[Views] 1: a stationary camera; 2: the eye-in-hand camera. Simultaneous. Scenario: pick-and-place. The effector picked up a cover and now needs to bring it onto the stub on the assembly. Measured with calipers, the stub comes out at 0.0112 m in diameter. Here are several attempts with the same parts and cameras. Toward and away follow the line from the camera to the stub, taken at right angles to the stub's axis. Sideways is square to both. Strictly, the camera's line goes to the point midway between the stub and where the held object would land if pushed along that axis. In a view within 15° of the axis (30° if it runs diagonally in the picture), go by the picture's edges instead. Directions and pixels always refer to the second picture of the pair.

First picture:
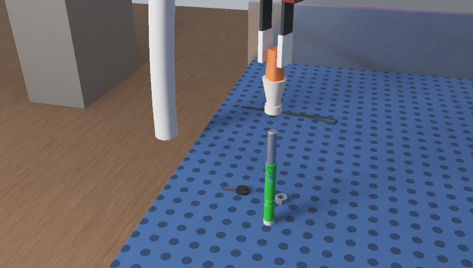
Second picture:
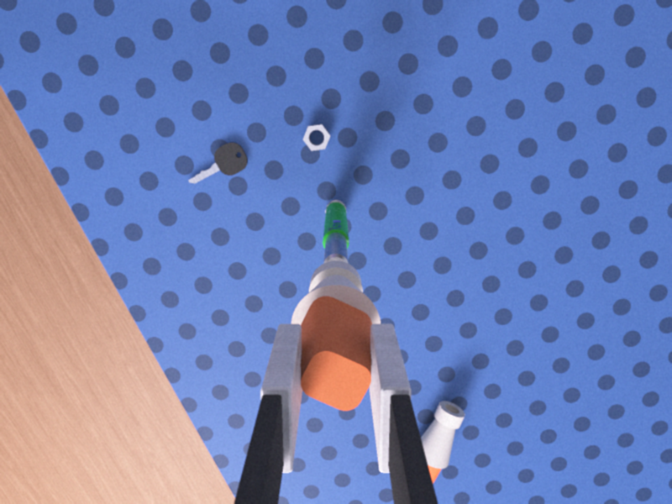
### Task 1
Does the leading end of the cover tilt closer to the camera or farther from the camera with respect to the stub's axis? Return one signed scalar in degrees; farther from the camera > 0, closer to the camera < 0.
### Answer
0
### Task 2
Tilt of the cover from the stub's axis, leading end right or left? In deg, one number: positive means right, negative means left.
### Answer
0
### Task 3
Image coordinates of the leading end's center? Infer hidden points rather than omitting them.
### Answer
(335, 285)
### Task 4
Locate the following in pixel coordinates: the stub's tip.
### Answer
(335, 266)
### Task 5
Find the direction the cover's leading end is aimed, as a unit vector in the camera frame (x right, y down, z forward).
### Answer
[0.00, -0.25, 0.97]

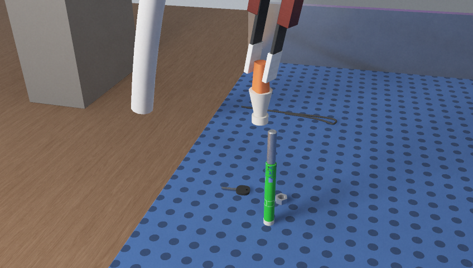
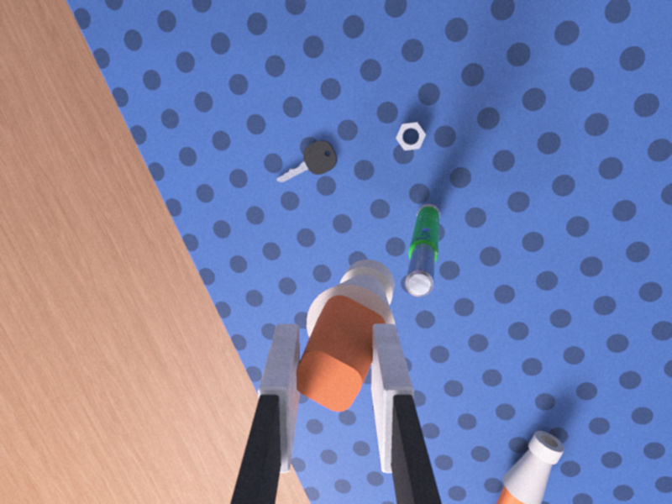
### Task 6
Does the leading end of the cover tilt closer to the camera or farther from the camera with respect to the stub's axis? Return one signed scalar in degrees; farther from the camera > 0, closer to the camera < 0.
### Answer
0
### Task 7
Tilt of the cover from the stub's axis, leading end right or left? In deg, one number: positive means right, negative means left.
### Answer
0
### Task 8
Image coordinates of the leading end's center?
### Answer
(368, 284)
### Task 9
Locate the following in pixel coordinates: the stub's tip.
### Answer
(419, 284)
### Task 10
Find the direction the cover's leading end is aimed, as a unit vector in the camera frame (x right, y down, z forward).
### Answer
[0.20, -0.26, 0.95]

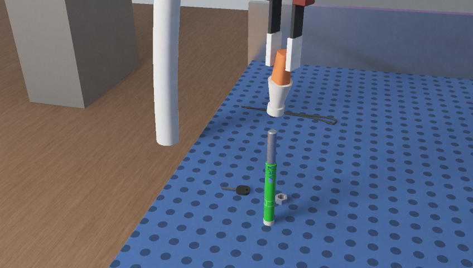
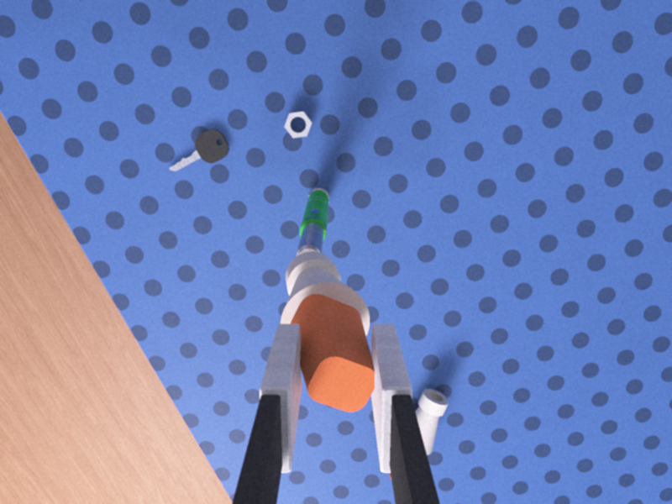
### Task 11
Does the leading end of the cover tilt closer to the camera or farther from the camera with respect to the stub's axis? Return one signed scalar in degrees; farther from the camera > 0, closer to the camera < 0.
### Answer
-1
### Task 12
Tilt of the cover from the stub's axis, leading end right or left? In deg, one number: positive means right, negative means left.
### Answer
-9
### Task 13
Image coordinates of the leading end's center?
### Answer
(311, 275)
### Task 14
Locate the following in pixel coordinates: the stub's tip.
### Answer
(308, 257)
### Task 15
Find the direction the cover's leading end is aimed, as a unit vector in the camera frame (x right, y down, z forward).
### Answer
[-0.15, -0.32, 0.94]

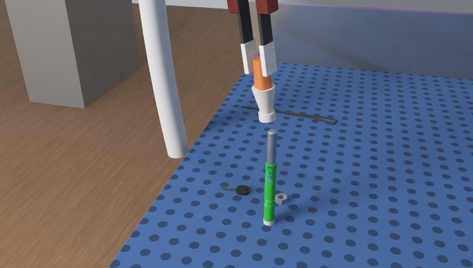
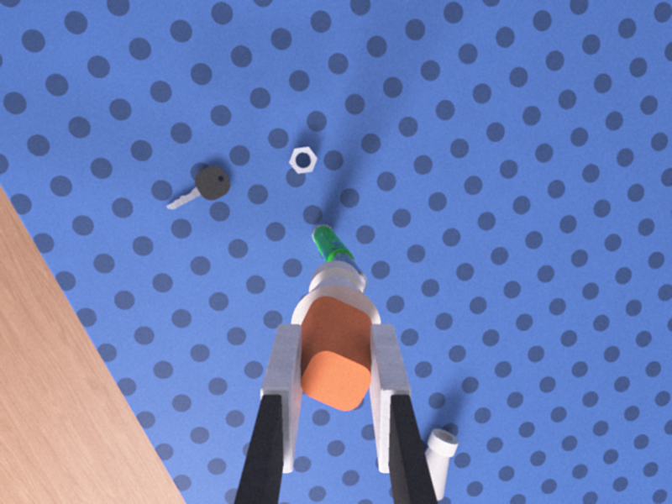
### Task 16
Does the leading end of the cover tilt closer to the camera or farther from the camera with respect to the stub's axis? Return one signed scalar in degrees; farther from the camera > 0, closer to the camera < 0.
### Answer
0
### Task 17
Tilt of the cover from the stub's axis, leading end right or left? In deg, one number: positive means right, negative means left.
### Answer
8
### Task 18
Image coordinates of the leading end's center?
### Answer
(335, 285)
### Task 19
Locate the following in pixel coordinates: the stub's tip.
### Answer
(355, 284)
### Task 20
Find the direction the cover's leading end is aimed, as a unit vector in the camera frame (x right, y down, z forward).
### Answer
[0.00, -0.25, 0.97]
